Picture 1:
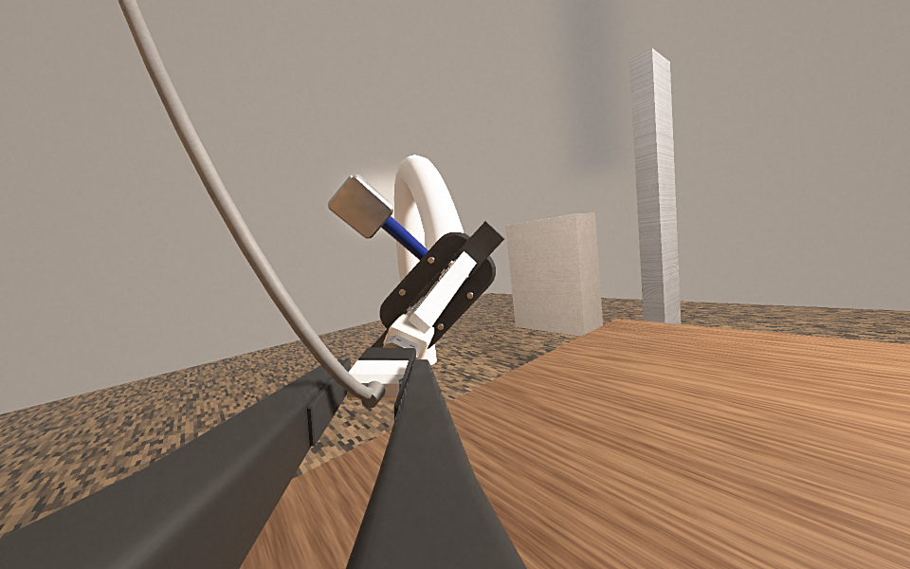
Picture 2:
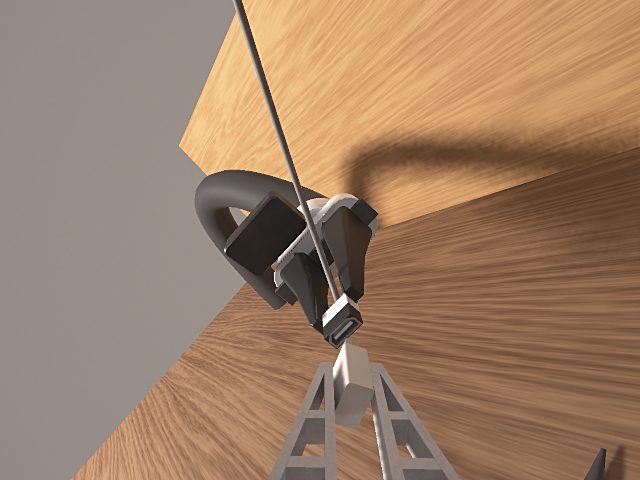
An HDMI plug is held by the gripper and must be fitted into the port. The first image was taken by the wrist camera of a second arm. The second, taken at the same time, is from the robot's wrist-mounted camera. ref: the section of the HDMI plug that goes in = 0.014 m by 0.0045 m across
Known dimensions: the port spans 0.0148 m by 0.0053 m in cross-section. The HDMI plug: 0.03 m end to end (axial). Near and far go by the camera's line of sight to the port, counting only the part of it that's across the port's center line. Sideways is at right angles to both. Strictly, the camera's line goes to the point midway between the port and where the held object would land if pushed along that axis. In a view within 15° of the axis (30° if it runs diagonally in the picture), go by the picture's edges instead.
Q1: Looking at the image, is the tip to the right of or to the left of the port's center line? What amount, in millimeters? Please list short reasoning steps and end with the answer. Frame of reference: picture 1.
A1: Tip at [400, 351], port at [391, 358]
Gap along the axis ≈ 11.1 mm
Pushed straight in, it lands at [395, 362]
Its miss has a component of 5.5 px right
Scale that way ≈ 2.76 px/mm
Offset = 5.5 / 2.76 = 2.0 mm
So: 2.0 mm right
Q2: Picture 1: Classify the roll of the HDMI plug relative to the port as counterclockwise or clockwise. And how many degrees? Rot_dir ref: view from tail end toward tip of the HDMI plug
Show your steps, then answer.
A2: Across its tip, its midline runs from [384, 344] to [416, 358]
Matched to the port, that would run from [383, 351] to [418, 352]
So it's rolled about 23° counterclockwise
So: 23 deg counterclockwise
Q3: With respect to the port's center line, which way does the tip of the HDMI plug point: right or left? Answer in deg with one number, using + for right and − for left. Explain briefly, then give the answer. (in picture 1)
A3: Tip at [400, 351]
30 mm back along its center line: [415, 329]
If it were straight, that would be at [411, 329]
The difference has a component of 3.3 px right
At about 2.05 px/mm, that's 3.3 / 2.05 = 1.6 mm
Its tail end leans asin(1.6 / 30) = 3° that way, so its tip points left
So: -3
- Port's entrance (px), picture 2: [343, 331]
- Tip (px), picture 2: [346, 349]
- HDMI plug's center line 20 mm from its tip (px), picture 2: [349, 384]
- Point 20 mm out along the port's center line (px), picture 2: [347, 358]
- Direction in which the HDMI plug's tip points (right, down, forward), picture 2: [0.01, -0.30, 0.95]
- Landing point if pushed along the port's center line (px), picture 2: [344, 335]
